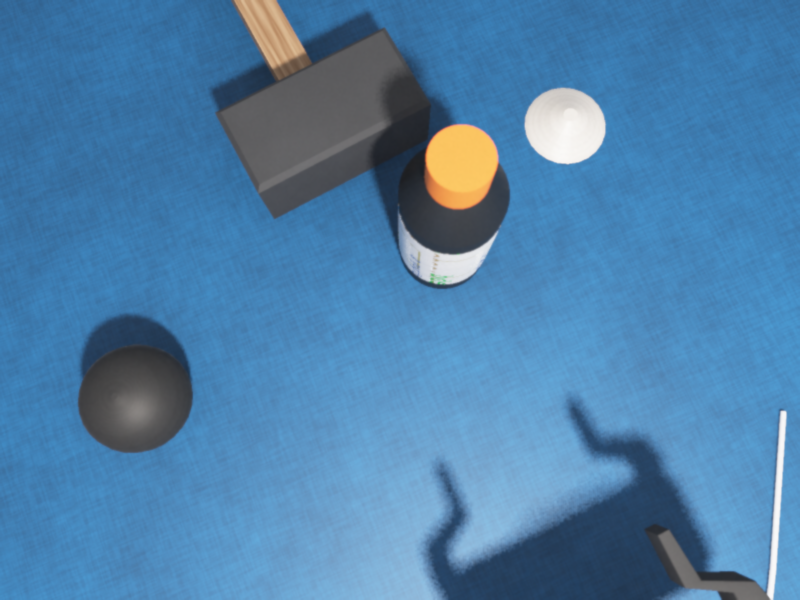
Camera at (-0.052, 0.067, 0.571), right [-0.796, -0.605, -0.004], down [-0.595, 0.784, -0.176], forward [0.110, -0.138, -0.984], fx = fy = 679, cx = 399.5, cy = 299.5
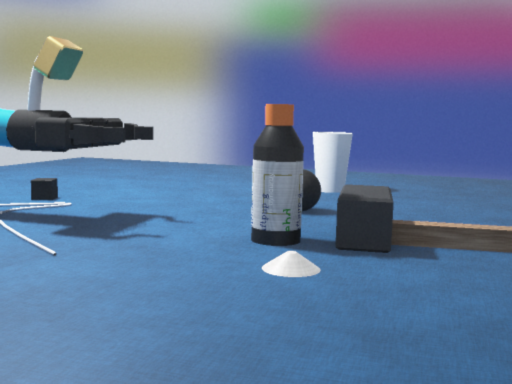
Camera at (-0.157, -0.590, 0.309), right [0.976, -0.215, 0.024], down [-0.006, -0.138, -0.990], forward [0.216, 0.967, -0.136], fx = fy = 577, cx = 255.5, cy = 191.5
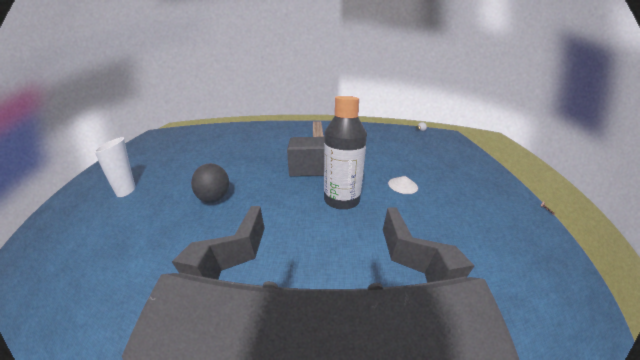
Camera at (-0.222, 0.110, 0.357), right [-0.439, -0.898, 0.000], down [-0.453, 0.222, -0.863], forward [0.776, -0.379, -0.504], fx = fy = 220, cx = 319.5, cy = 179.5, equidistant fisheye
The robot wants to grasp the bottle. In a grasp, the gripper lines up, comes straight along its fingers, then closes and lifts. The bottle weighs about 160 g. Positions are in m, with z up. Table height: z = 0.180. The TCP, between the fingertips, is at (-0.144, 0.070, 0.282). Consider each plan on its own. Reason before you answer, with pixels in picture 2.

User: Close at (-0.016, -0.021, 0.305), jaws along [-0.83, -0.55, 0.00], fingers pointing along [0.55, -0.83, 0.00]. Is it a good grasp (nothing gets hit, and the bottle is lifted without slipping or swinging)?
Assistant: Open fingertips: (248, 116) and (292, 117)
Their height above the table: 0.125 m
Way in: clear.
The fingers overlap it by 0.004 m from their tips.
They meet a corner or a slope.
That's too steep for friction to hold.
Answer: No.

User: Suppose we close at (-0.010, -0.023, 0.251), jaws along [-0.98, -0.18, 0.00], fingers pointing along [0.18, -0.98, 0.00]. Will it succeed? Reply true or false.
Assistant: Open fingertips: (246, 171) and (304, 170)
Their height above the table: 0.071 m
Way in: clear.
The fingers overlap it by 0.020 m from their tips.
Width at the pads: 0.048 m
Once gripped, the pads press on it about 15° from head-on.
Weight: about 160 g
Center of mass: (277, 183)
The pads can hold that.
Answer: true

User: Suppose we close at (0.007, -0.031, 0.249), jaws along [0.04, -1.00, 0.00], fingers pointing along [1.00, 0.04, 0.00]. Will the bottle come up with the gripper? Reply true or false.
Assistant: Open fingertips: (284, 170) and (304, 177)
Their height above the table: 0.069 m
Way in: clear.
The fingers overlap it by 0.042 m from their tips.
Width at the pads: 0.049 m
Once gripped, the pads press on it head-on.
Weight: about 160 g
Center of mass: (277, 183)
The pads can hold that.
Answer: true
